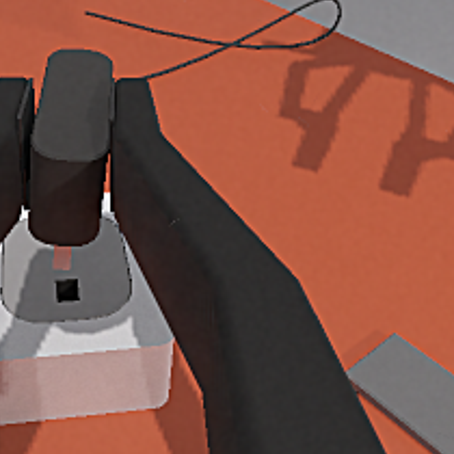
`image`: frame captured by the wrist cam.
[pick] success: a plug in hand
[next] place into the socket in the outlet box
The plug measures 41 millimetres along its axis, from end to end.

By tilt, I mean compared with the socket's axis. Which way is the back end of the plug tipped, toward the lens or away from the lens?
Toward the lens
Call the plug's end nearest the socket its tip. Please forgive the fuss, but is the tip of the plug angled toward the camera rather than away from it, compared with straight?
No
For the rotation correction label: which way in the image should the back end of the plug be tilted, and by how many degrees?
Left, 4°
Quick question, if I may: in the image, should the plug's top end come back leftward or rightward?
It should come back 4° leftward.
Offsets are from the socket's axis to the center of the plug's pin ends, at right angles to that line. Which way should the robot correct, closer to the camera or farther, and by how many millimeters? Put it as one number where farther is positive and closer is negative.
+8 mm
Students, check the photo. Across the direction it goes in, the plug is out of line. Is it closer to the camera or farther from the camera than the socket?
Closer
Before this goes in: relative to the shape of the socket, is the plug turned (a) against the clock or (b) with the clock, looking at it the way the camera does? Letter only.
b
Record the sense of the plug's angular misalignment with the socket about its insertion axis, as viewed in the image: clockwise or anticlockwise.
clockwise
